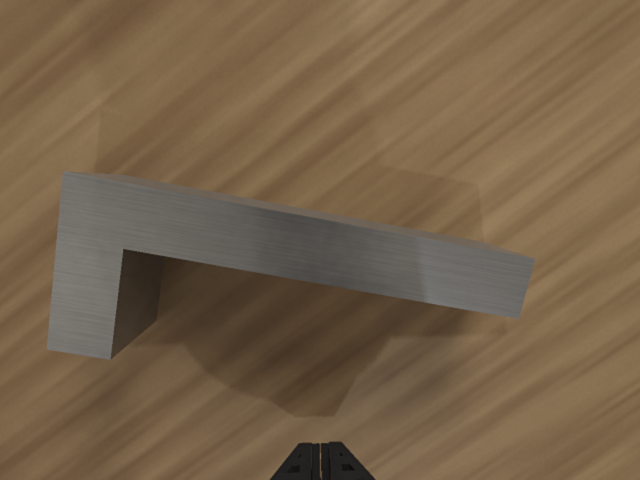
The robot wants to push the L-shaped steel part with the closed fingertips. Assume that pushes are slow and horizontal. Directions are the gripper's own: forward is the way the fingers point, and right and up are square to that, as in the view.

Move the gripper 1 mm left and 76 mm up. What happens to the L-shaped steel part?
It slides, and turns counterclockwise by about 25° (seen from above).

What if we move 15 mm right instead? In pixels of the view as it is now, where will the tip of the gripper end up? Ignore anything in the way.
(371, 450)

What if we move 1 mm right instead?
(322, 452)
